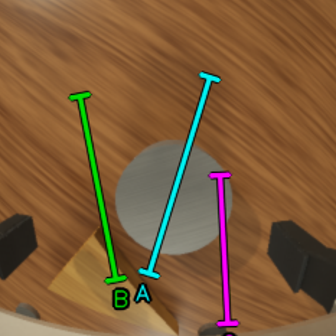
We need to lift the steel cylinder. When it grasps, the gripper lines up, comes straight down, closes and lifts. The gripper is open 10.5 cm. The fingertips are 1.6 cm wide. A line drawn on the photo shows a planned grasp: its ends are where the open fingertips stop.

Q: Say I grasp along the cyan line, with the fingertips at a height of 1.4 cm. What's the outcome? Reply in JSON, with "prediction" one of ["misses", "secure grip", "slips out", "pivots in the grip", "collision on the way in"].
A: {"prediction": "secure grip"}
